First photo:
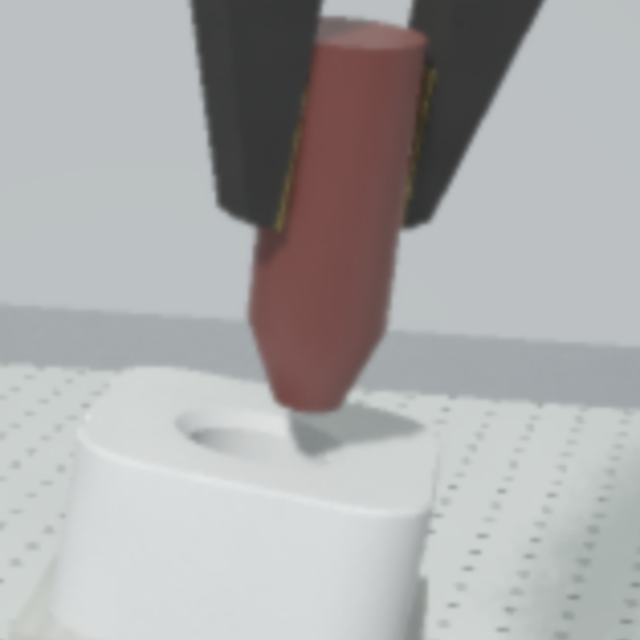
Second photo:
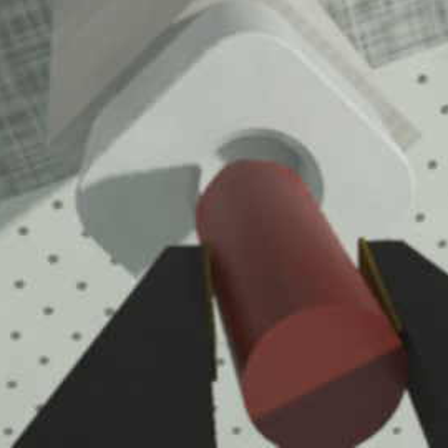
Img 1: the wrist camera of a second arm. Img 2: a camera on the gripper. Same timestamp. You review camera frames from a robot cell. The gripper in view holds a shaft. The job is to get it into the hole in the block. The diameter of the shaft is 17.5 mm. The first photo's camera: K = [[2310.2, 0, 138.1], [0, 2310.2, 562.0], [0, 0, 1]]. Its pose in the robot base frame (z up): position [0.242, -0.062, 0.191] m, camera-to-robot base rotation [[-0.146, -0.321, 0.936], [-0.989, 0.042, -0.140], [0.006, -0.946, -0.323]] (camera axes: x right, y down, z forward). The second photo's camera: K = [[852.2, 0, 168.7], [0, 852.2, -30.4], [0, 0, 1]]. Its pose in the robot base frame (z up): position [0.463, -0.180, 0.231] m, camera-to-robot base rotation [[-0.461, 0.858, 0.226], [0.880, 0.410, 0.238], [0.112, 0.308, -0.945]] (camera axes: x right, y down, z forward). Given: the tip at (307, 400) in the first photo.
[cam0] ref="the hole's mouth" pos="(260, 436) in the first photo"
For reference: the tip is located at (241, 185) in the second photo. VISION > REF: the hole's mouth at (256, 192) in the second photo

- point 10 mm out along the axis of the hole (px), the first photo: (275, 361)
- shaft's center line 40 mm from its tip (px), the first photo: (345, 82)
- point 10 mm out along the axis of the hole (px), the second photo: (262, 222)
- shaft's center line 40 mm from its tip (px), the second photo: (310, 345)
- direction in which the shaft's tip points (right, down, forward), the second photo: [-0.11, -0.19, 0.98]
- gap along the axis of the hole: 6.0 mm
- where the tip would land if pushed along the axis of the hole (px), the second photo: (238, 168)
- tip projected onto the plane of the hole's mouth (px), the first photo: (298, 446)
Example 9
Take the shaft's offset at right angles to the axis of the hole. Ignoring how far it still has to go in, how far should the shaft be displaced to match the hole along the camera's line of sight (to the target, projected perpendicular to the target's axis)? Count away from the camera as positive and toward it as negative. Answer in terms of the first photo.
+1.0 mm
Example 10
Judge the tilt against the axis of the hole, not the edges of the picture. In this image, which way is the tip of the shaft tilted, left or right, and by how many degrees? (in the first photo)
Right, 4 degrees
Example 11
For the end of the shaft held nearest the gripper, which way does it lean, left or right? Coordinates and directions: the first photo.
left
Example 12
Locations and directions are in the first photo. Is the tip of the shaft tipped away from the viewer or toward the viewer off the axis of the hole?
away
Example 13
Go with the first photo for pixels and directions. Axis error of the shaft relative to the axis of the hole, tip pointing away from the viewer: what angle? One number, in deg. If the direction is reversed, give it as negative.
5
